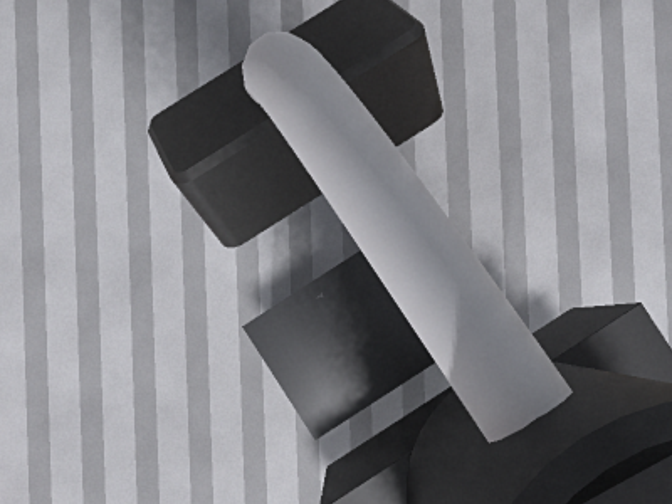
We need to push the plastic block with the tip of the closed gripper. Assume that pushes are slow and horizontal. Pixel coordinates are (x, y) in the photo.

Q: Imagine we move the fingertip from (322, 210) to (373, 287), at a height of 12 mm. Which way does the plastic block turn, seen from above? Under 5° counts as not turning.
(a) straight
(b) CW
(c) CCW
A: b

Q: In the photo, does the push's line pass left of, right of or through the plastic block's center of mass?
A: Right of it

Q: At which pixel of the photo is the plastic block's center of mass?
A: (345, 338)
